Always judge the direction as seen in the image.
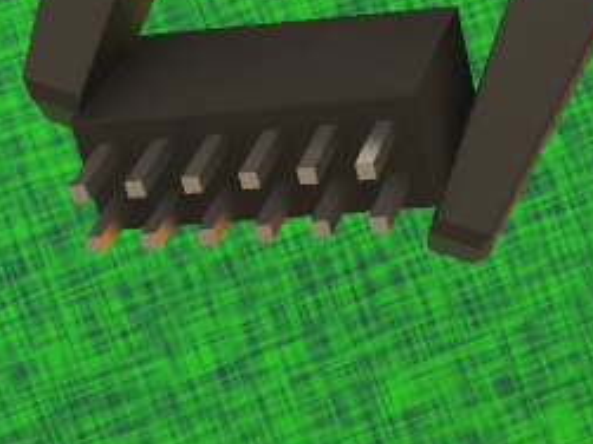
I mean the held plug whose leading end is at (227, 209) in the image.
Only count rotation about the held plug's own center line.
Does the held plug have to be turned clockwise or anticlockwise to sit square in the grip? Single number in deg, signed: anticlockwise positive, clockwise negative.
-26
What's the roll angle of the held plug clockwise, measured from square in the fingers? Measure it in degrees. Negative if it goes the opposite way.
-26
